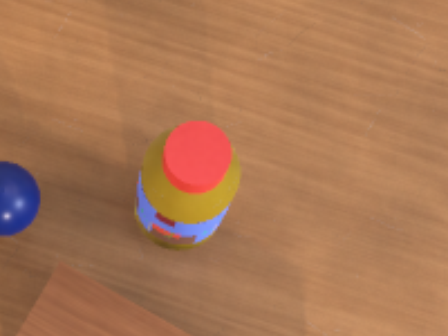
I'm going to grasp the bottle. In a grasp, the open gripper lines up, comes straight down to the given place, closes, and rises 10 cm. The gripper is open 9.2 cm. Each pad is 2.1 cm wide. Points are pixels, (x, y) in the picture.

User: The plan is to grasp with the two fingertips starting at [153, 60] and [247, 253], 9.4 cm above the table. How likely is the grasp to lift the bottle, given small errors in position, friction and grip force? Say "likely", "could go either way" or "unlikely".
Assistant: likely
